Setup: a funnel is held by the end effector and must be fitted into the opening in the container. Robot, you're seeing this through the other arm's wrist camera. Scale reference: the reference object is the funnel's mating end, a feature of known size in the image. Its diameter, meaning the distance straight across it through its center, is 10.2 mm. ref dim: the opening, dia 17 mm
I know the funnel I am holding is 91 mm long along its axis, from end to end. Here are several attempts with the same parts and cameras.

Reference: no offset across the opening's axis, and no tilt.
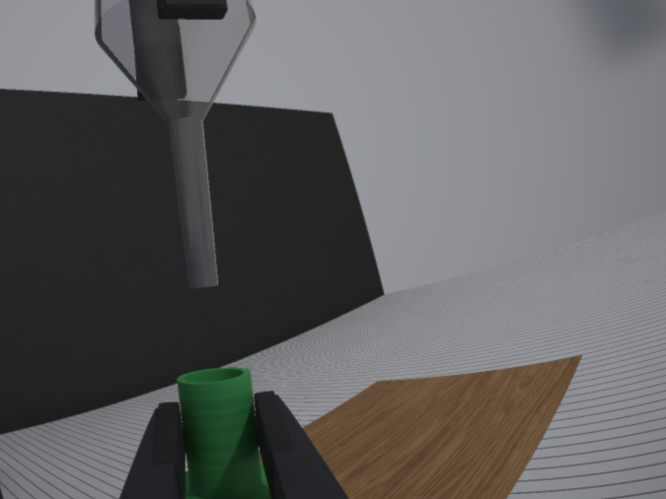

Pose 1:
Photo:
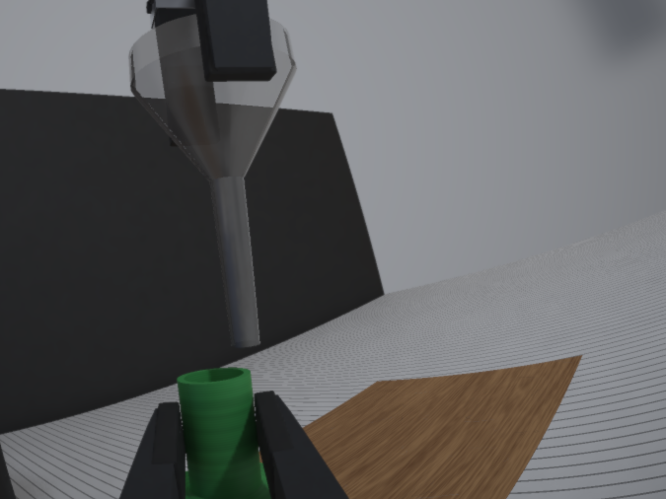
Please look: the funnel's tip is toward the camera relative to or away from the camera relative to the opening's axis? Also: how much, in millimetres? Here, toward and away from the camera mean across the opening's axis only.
2.7 mm away
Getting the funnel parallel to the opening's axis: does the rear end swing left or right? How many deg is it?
0 degrees

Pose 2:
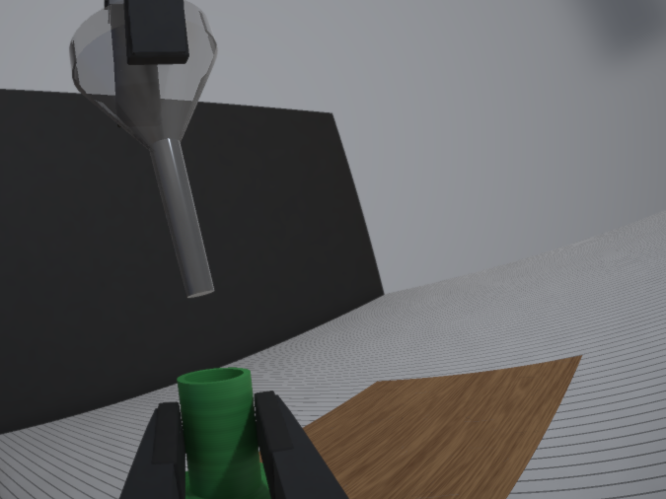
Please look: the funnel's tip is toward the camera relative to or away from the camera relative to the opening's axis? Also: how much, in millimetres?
4.8 mm away
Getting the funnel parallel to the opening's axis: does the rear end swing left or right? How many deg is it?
8 degrees right

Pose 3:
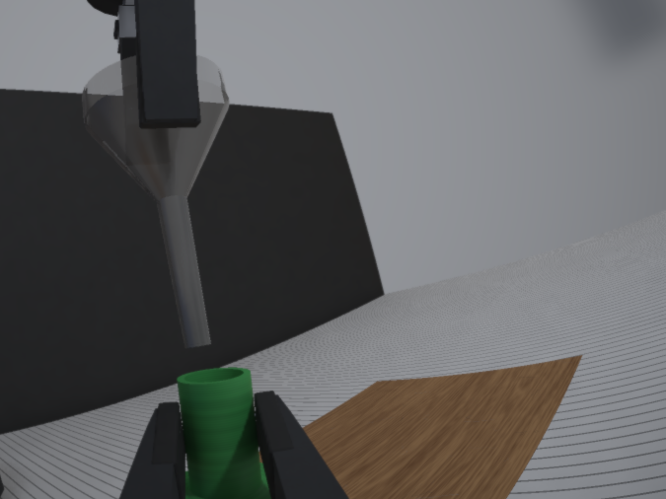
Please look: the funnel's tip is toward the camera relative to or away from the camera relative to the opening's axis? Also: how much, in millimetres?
15.8 mm away
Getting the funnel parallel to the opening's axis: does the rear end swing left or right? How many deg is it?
4 degrees right

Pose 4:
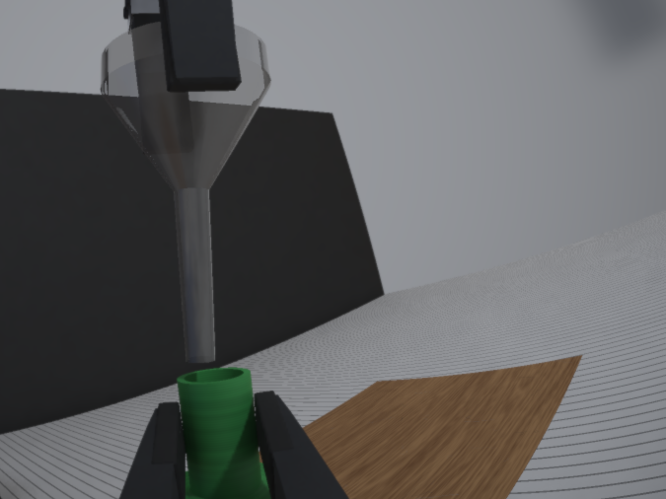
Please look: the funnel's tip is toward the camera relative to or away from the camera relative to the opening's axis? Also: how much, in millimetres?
0.8 mm toward
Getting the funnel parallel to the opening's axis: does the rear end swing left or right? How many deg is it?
3 degrees left

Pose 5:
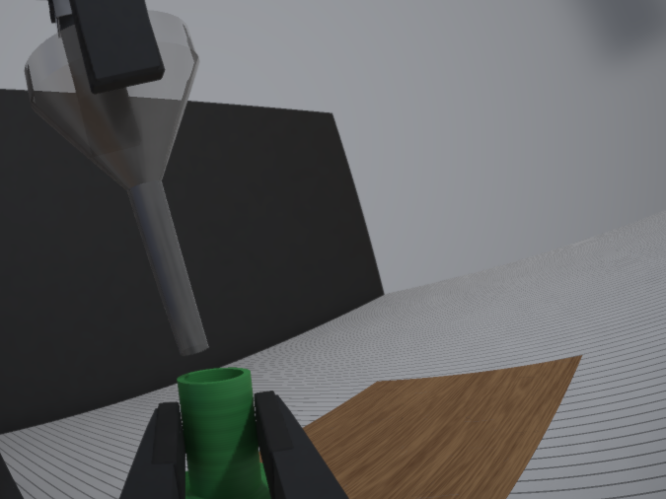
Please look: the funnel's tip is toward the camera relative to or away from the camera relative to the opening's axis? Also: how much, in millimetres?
1.6 mm toward
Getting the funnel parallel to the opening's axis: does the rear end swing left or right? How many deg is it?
11 degrees right

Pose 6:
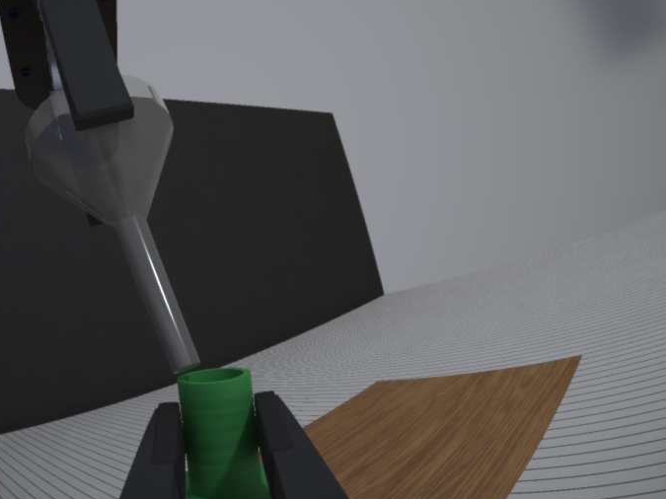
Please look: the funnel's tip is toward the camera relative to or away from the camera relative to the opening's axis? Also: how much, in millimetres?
1.7 mm toward
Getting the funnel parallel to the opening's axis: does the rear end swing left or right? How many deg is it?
16 degrees right

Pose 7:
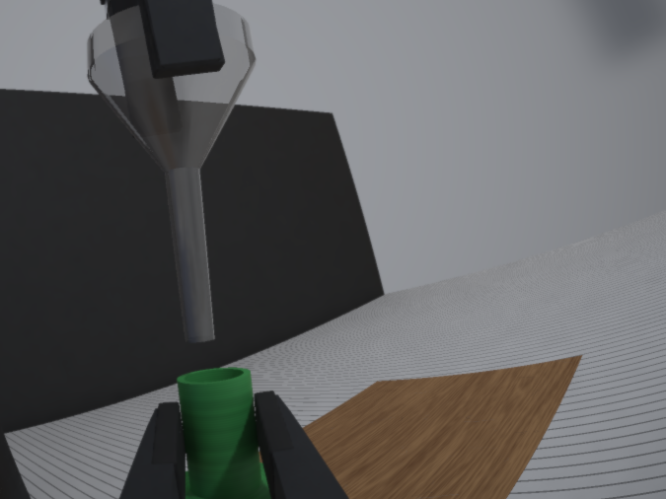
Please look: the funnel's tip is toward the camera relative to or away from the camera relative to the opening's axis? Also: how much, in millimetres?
0.8 mm toward
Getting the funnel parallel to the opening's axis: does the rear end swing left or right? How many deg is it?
0 degrees
